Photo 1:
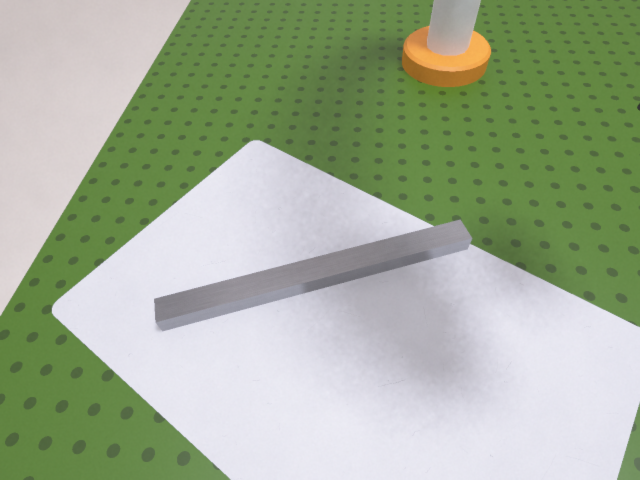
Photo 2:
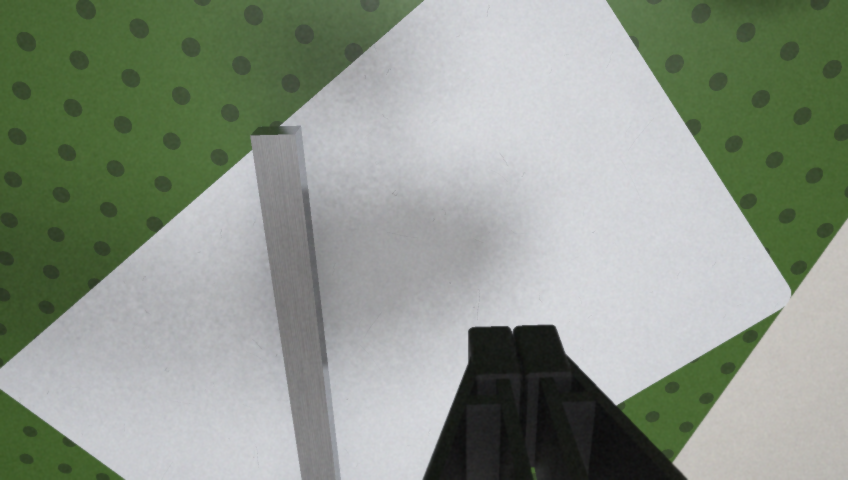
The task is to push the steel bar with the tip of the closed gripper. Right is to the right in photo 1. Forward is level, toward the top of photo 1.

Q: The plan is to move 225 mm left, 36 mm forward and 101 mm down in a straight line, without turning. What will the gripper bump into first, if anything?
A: Nothing
